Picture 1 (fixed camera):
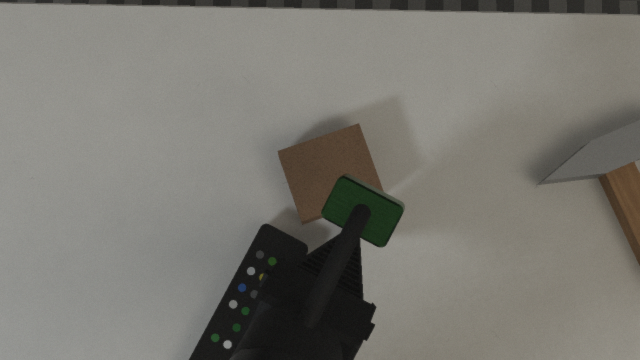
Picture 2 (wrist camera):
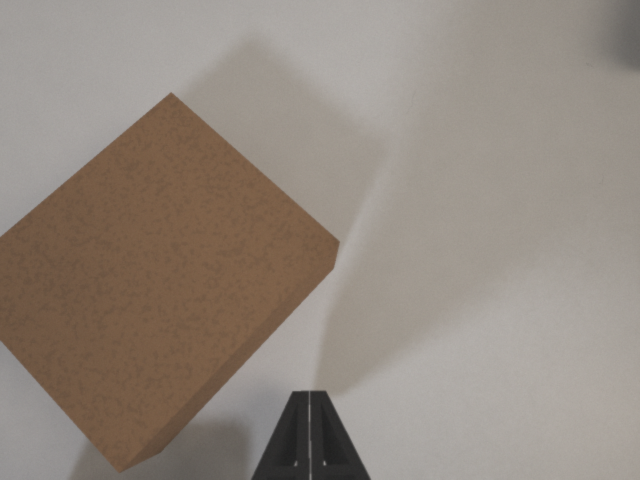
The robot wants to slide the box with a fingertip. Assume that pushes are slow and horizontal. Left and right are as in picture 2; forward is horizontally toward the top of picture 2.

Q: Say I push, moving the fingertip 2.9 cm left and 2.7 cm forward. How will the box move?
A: It slides along with almost no turn.
